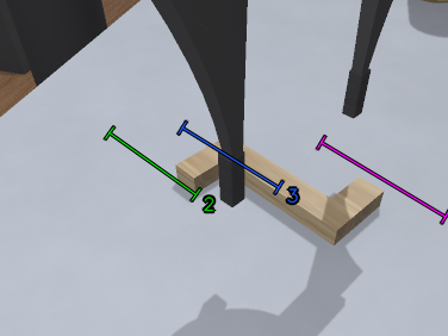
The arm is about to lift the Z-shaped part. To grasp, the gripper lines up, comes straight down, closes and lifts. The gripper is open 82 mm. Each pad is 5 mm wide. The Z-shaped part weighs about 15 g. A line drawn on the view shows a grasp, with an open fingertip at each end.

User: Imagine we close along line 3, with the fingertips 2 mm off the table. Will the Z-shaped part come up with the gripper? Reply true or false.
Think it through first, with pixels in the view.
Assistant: Open fingertips: (182, 127) and (278, 187)
Way in: a finger hits the Z-shaped part at (276, 180).
Answer: false
